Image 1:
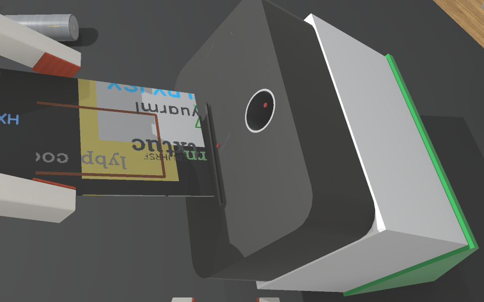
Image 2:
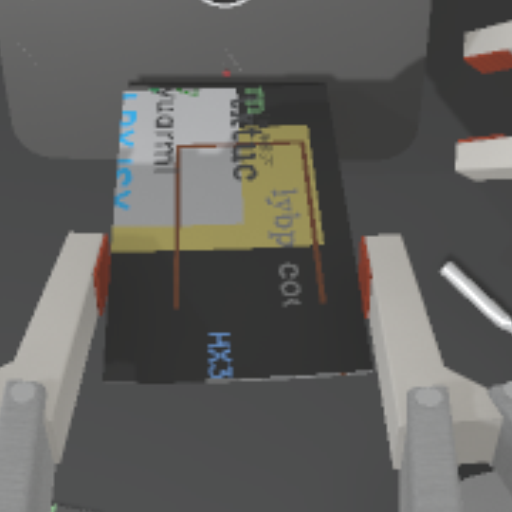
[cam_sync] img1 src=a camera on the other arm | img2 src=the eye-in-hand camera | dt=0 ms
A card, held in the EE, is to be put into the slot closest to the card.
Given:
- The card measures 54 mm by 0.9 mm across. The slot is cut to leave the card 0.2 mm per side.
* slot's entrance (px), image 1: (213, 150)
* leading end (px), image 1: (203, 142)
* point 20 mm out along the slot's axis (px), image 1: (176, 140)
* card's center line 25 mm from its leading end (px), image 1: (149, 138)
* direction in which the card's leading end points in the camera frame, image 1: [0.87, 0.06, 0.49]
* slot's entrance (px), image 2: (226, 85)
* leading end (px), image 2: (225, 88)
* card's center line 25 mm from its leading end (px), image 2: (228, 158)
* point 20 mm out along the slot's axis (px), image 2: (224, 126)
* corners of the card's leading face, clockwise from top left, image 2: (129, 90), (320, 84), (320, 86), (129, 92)
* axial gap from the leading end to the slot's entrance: 8 mm
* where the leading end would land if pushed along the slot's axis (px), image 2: (226, 73)
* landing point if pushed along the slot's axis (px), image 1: (218, 146)

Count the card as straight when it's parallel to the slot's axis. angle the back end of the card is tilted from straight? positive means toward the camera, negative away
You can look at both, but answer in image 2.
-11°

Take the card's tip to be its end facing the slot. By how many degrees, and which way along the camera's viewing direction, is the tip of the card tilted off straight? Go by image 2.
11° toward the camera

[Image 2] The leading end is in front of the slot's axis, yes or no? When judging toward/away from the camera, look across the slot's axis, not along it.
yes

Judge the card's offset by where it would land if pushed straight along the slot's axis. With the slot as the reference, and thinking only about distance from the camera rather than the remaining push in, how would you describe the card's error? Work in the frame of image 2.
Closer to the camera than the target

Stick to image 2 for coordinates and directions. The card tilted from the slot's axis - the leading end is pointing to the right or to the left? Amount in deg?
4 degrees left

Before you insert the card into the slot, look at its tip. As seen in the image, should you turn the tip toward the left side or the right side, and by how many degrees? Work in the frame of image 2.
The right side, 4 degrees

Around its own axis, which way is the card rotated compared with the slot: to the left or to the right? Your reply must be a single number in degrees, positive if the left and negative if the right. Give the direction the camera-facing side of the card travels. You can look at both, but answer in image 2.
0
